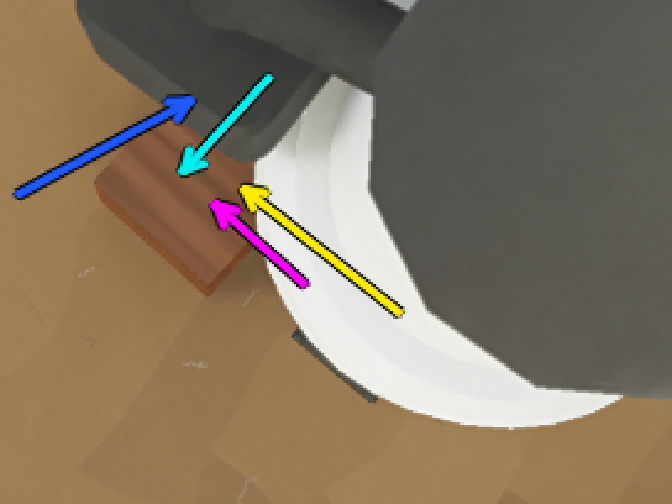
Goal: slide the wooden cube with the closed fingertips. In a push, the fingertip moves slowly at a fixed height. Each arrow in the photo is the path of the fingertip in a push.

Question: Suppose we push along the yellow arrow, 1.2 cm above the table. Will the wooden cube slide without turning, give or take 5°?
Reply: No.
